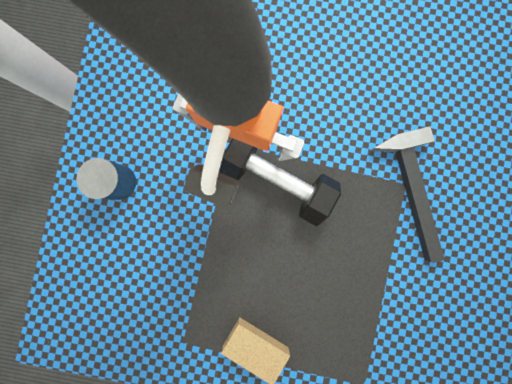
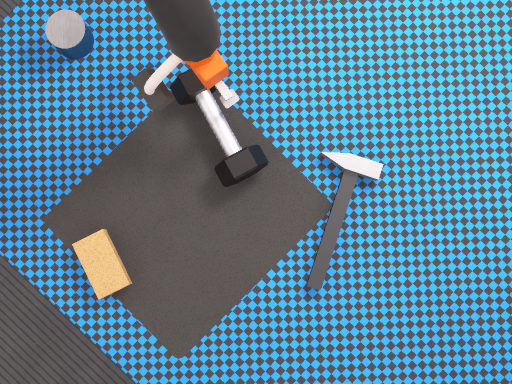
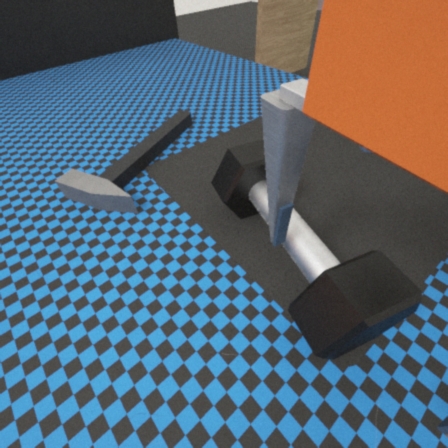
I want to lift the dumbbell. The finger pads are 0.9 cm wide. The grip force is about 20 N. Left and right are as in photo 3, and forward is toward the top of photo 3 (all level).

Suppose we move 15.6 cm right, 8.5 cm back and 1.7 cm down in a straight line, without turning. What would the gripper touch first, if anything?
The dumbbell
